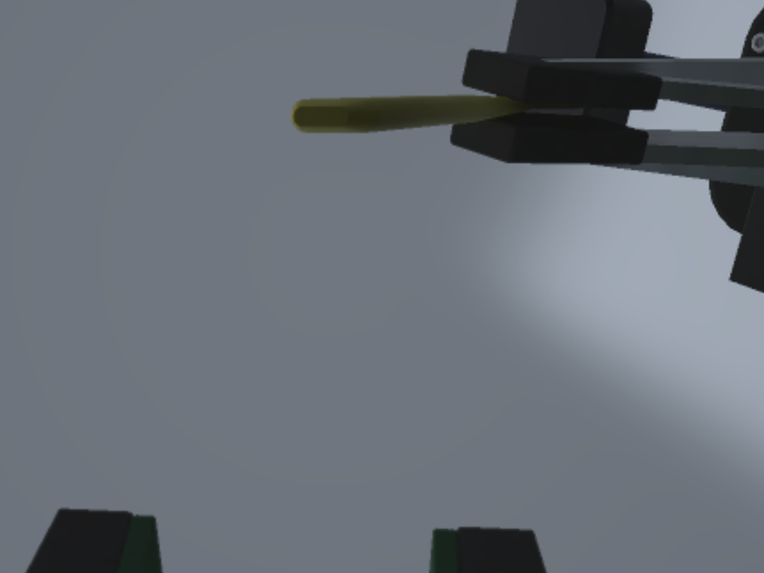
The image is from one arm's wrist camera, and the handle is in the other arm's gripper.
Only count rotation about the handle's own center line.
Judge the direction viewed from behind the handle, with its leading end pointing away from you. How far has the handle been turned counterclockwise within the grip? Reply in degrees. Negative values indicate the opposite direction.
-13
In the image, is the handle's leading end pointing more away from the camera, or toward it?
toward
